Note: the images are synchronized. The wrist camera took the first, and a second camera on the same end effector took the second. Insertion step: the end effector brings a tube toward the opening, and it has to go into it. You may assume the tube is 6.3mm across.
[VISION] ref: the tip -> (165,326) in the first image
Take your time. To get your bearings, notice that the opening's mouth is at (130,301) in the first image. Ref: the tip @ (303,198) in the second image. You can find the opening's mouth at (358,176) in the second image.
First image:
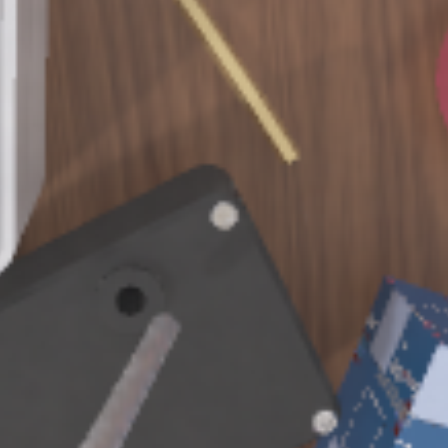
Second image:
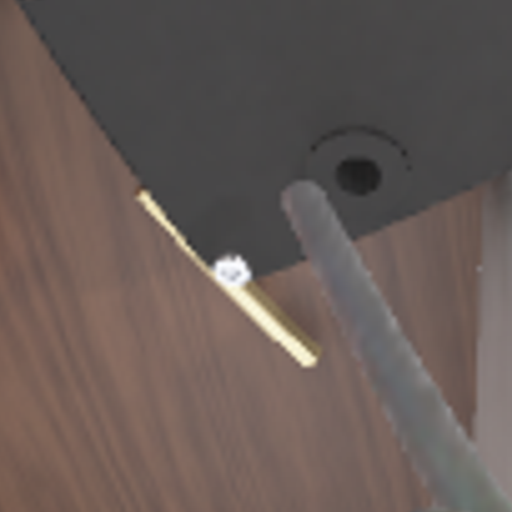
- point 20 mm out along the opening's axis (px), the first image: (130,331)
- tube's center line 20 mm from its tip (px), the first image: (143,367)
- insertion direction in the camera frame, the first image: [0.08, -0.36, 0.93]
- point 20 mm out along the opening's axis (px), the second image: (357,245)
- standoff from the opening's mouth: 1.07 cm
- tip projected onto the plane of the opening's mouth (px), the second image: (306,163)
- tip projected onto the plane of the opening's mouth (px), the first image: (163,310)
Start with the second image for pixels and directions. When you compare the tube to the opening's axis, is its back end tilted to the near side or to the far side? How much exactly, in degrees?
7° to the near side
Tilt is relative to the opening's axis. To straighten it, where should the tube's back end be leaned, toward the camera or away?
It should be leaned away from the camera.
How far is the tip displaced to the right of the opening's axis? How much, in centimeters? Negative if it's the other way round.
-0.82
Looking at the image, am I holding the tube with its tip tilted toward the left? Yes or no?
Yes
